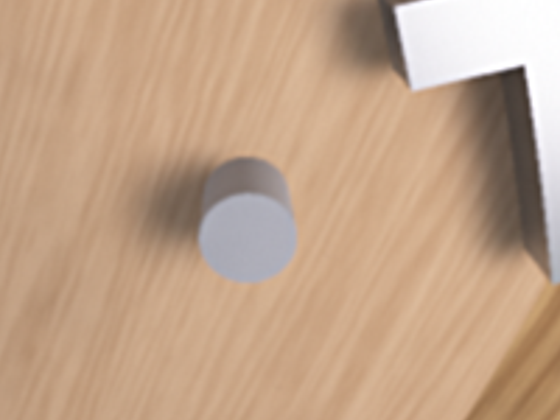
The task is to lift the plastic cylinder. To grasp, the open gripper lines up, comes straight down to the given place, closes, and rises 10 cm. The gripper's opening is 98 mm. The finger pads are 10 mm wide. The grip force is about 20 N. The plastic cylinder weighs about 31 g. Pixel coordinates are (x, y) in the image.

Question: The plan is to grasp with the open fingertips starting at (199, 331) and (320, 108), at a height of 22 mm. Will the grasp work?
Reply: Yes
